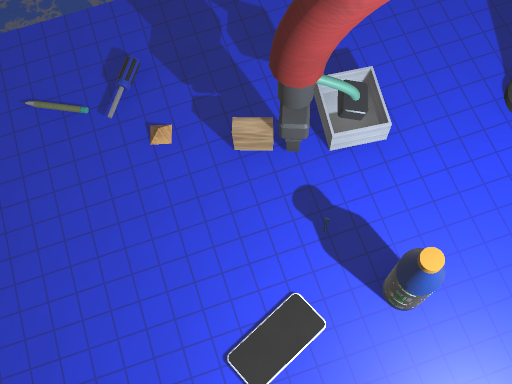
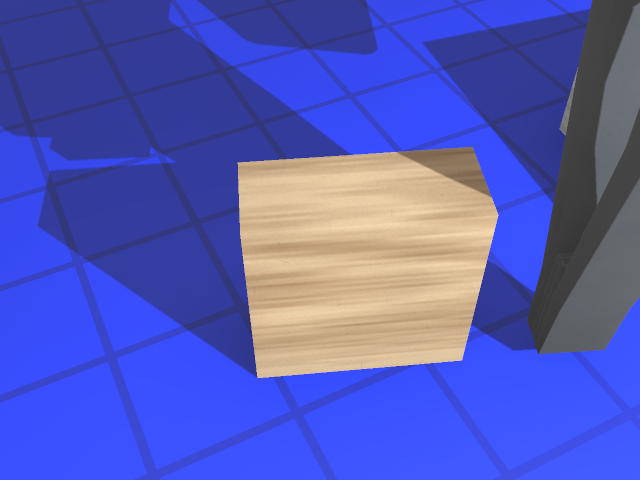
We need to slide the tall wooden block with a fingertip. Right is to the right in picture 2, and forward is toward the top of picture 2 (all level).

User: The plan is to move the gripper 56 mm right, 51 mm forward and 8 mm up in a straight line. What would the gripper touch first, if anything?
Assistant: The tray
